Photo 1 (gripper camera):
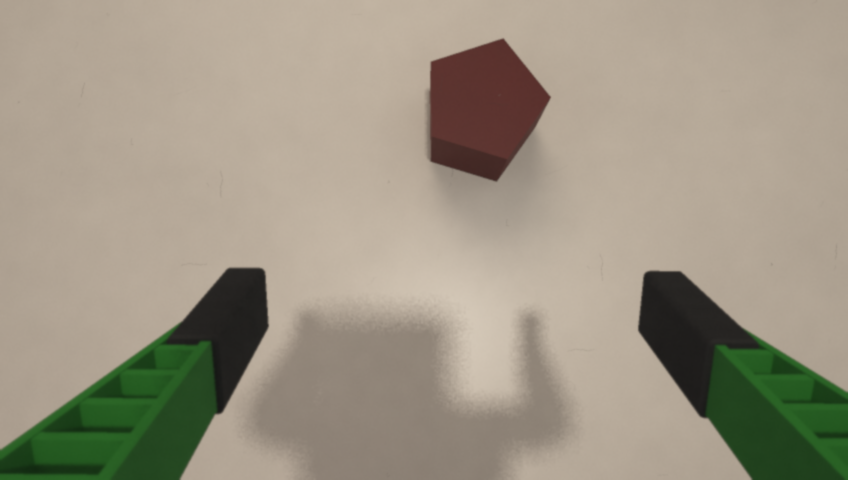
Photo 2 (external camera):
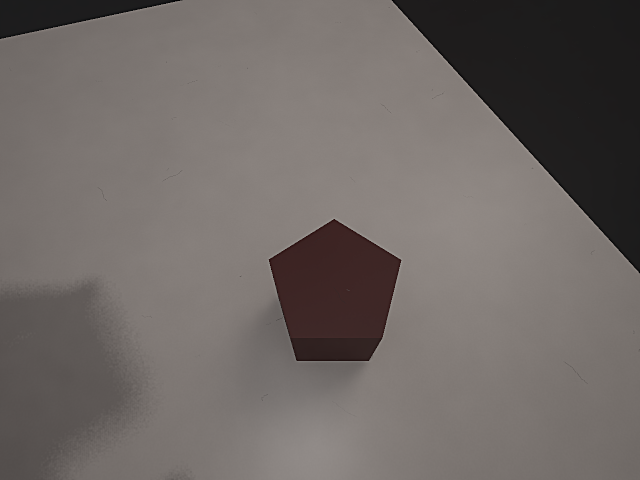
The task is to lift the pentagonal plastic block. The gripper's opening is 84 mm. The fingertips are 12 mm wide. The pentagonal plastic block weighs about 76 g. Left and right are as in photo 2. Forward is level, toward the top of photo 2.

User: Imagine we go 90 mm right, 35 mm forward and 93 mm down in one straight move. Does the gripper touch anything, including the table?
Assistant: No.
